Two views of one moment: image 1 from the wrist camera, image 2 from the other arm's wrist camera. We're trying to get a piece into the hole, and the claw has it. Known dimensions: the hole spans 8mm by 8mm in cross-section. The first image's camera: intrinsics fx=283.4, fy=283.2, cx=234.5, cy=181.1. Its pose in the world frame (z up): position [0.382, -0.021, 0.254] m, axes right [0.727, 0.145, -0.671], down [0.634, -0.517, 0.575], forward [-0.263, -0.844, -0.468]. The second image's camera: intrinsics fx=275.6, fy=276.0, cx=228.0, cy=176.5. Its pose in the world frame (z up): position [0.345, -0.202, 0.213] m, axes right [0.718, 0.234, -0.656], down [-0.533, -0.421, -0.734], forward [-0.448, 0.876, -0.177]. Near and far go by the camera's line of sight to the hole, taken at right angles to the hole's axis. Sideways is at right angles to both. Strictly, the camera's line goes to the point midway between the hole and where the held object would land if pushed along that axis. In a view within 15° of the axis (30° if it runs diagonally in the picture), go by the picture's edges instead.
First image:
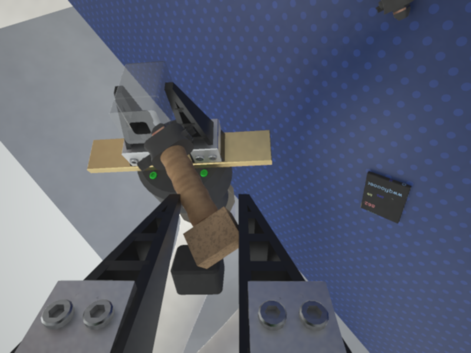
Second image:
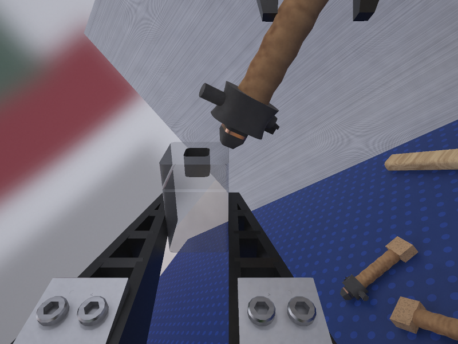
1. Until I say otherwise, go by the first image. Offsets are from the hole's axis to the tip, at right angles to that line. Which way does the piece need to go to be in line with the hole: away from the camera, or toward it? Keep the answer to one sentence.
It needs to go away from the camera.
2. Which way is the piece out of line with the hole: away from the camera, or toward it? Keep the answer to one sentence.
It is out of line toward the camera.
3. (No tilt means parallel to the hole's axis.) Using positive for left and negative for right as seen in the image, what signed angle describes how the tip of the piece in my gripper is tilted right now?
24°
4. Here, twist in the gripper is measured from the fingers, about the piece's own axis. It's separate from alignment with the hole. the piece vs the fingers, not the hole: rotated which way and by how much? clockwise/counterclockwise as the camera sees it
counterclockwise, 21°
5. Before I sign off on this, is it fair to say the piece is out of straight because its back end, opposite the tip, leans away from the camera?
No
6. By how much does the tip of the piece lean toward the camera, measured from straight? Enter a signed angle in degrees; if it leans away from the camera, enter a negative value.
-14°
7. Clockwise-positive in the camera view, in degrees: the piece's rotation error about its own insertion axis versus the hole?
-15°
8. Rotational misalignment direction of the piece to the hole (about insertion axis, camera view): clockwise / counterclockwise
counterclockwise
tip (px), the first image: x=159, y=128
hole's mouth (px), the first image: x=140, y=128
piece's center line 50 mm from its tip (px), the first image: x=205, y=219
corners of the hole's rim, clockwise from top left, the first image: x=128, y=122, x=145, y=121, x=152, y=133, x=135, y=134
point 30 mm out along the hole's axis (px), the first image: x=126, y=185
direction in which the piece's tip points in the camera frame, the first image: [-0.46, -0.73, 0.50]
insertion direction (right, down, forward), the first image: [0.01, -0.85, 0.52]
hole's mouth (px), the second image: x=197, y=152
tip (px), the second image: x=226, y=144
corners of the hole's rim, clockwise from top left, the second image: x=186, y=147, x=210, y=147, x=208, y=156, x=182, y=156
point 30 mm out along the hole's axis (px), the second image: x=191, y=50
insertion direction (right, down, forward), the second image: [0.00, 0.90, 0.43]
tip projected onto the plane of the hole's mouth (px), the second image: x=226, y=150
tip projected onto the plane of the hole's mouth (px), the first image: x=160, y=124
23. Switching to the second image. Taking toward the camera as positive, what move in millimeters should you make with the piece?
1.0 mm
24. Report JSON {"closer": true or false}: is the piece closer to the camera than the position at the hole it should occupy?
{"closer": false}
